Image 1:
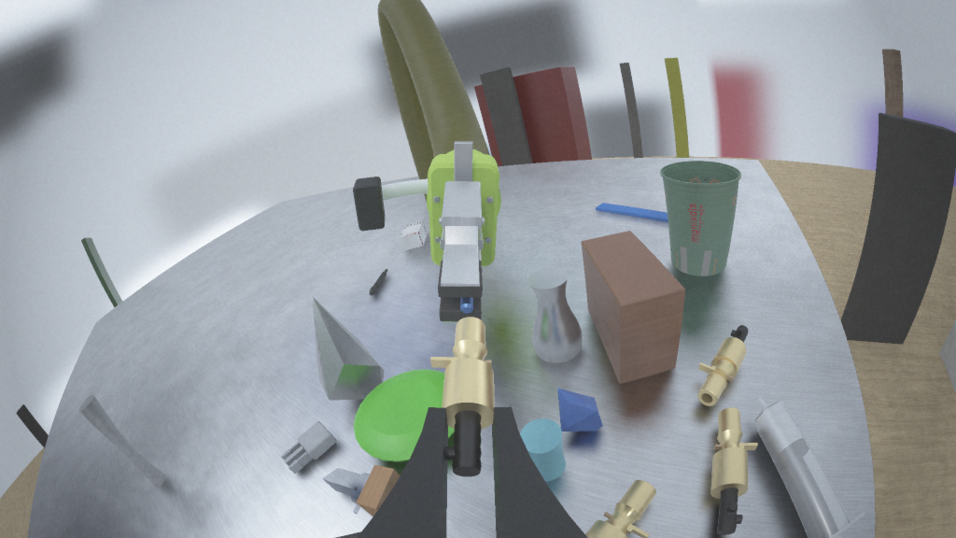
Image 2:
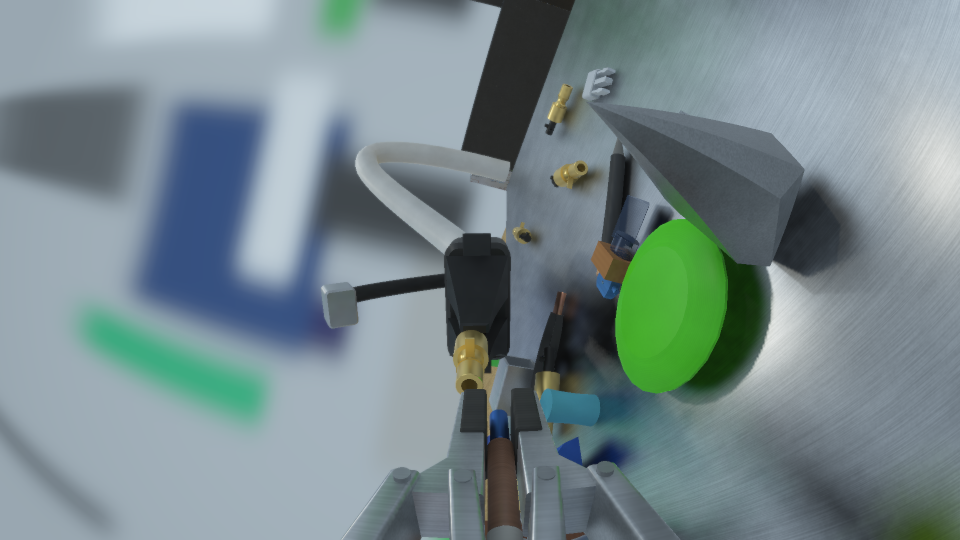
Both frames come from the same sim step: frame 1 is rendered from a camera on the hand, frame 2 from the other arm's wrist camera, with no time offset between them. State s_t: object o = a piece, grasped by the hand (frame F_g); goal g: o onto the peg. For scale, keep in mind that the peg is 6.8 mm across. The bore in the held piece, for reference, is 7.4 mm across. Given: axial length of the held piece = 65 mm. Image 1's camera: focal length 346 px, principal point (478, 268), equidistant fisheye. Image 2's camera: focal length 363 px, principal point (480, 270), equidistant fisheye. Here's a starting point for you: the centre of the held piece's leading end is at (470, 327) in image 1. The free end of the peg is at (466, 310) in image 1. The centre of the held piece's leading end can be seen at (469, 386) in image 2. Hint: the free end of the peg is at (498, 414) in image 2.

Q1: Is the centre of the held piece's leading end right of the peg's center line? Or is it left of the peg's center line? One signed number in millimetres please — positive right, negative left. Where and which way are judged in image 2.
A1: -12.1
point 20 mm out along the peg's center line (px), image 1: (466, 338)
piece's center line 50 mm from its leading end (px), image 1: (467, 430)
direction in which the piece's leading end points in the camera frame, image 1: [0.00, -0.54, 0.84]
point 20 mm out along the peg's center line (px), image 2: (497, 388)
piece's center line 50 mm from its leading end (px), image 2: (471, 340)
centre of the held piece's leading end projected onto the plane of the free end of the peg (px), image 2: (466, 418)
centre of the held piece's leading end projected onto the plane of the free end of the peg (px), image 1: (470, 291)
